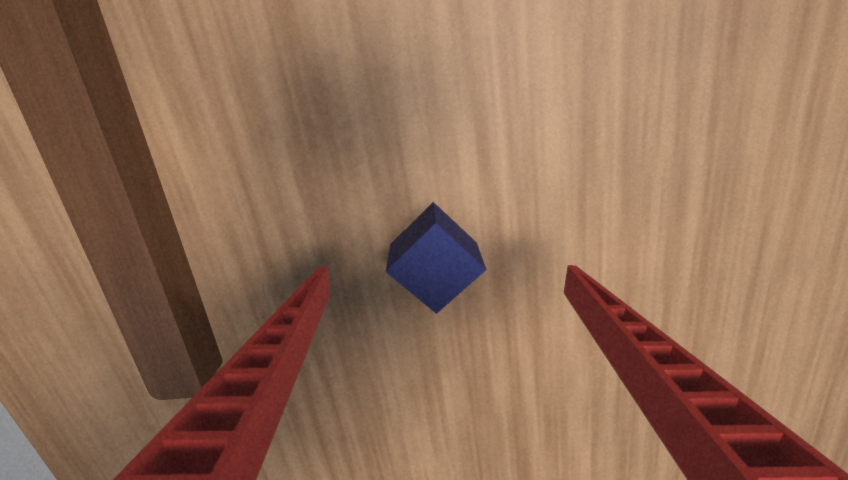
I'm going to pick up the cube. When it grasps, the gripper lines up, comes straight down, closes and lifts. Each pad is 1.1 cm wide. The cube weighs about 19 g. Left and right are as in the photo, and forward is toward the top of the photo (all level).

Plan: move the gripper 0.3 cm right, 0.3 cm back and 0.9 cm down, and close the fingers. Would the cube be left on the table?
Yes

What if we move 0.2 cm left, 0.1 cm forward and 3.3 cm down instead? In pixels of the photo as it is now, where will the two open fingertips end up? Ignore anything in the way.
(339, 243) and (533, 242)
